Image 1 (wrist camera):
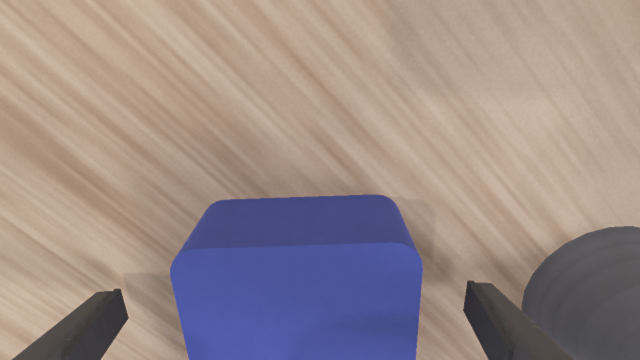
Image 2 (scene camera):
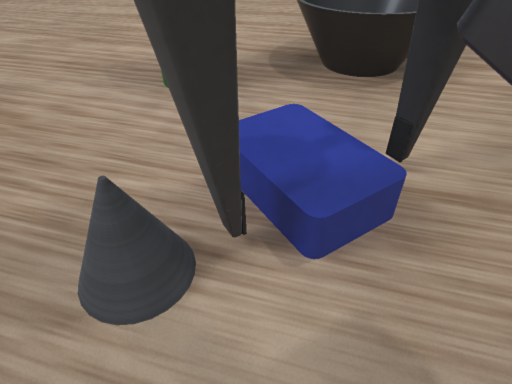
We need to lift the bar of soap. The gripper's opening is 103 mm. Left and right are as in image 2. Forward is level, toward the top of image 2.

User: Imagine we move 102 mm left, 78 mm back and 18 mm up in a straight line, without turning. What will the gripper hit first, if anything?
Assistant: The cone
